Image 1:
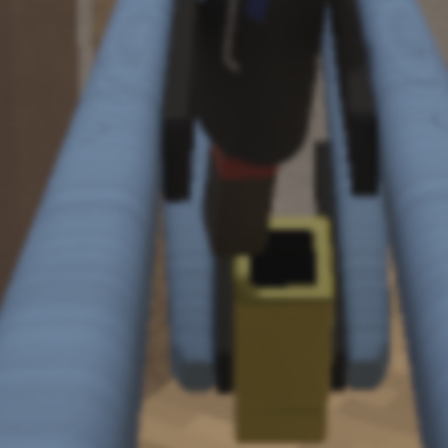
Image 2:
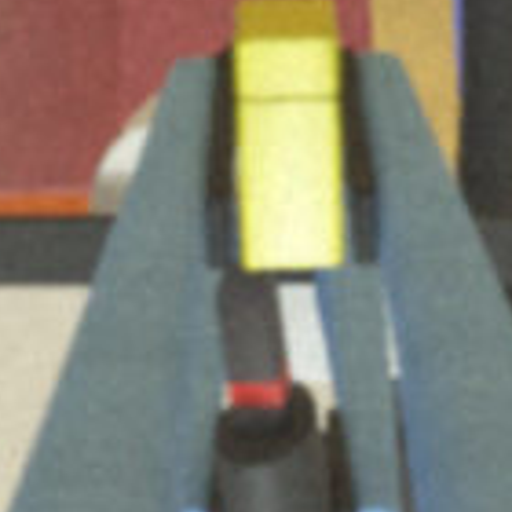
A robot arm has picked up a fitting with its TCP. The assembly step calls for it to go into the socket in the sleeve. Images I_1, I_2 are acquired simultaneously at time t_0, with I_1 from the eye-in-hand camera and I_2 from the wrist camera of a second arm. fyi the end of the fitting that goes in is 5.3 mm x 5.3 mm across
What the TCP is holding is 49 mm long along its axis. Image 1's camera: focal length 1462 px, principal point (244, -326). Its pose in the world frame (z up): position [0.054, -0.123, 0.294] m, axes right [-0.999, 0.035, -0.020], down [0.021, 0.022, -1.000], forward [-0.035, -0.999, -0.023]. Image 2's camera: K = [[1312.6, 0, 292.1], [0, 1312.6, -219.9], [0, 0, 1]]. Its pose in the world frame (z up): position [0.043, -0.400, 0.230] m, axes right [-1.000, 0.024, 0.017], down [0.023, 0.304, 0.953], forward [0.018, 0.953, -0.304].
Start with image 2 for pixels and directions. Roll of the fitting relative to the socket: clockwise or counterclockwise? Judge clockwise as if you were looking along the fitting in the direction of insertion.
counterclockwise
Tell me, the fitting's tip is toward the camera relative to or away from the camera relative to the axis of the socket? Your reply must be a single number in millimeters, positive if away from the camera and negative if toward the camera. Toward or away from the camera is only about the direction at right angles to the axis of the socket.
+0.6
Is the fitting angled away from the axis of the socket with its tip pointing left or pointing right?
left
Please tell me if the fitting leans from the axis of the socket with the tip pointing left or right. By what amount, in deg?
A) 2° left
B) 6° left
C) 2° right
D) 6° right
B
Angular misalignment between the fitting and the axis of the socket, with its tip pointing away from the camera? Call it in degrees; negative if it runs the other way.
+7
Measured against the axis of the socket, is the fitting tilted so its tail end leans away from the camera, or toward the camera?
toward
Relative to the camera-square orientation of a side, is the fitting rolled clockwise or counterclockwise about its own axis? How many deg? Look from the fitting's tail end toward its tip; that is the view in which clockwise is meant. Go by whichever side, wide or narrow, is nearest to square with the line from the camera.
Unclear from this view: probably between 6° counterclockwise and 34° counterclockwise. I'd look again from closer, or from another side.
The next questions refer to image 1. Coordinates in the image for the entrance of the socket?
(282, 257)
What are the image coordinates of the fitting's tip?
(231, 241)
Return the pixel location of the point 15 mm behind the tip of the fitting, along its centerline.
(248, 120)
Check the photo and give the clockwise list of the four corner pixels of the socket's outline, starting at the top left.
(250, 230), (312, 230), (315, 285), (251, 285)
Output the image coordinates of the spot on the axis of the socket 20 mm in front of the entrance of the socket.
(286, 115)
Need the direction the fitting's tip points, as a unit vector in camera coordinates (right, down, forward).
[-0.11, 0.90, 0.43]
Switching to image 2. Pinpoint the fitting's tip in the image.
(243, 267)
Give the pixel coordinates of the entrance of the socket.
(292, 240)
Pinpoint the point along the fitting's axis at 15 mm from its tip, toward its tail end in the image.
(264, 407)
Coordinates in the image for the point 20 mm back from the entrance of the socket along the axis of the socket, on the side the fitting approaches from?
(297, 415)
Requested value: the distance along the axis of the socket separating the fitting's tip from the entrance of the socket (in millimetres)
3.2
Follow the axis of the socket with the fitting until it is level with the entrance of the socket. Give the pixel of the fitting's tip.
(242, 239)
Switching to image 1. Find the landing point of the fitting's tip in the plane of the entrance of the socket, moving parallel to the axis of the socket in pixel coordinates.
(231, 263)
